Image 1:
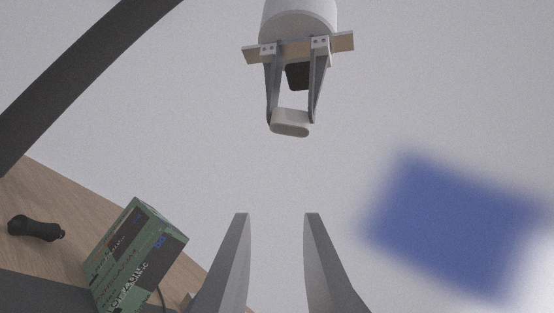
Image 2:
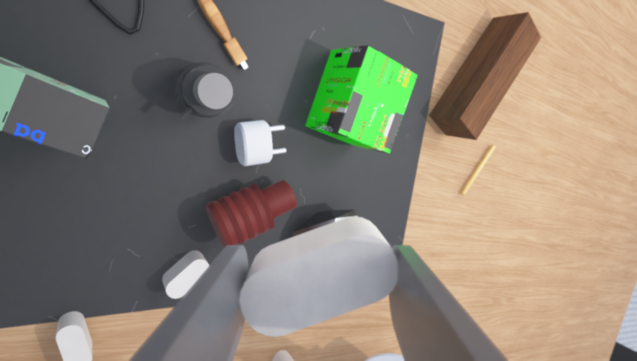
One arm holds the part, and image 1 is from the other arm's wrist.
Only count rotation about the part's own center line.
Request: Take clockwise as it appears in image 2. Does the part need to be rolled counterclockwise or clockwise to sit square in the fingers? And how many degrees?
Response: 19.9 degrees clockwise
